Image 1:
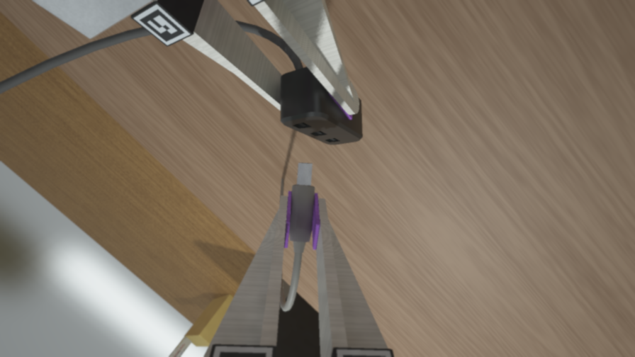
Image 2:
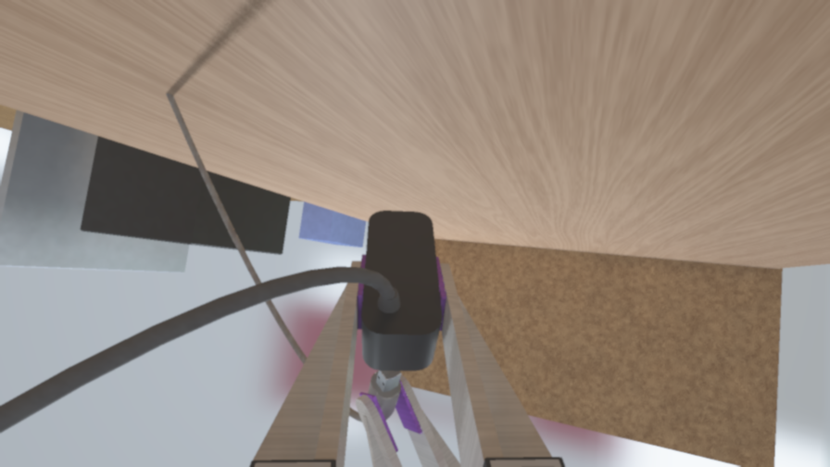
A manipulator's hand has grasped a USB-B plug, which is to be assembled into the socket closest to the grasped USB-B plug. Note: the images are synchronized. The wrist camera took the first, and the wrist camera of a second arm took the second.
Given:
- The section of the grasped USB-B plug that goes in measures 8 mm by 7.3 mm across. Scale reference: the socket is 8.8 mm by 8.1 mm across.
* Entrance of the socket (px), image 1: (301, 125)
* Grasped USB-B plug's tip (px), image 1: (305, 163)
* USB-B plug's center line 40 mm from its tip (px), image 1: (299, 238)
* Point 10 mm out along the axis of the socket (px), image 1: (301, 143)
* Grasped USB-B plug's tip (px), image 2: (389, 370)
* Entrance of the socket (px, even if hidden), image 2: (386, 343)
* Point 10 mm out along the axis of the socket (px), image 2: (385, 356)
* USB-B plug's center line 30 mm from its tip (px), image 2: (381, 400)
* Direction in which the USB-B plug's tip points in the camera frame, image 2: [0.17, -0.72, -0.67]
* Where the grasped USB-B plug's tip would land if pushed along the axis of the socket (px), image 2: (391, 343)
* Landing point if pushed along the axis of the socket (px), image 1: (304, 125)
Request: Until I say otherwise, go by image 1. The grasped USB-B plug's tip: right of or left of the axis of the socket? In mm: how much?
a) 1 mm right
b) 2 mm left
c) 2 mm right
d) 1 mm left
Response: c
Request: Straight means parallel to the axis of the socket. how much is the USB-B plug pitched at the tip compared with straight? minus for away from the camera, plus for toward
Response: +3°
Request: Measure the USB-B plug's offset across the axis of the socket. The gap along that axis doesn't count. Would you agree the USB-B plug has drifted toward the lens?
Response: Yes
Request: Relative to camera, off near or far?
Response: Near
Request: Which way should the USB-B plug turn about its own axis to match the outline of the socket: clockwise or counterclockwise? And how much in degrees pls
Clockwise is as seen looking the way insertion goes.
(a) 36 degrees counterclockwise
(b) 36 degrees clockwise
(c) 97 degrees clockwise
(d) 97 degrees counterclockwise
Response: a
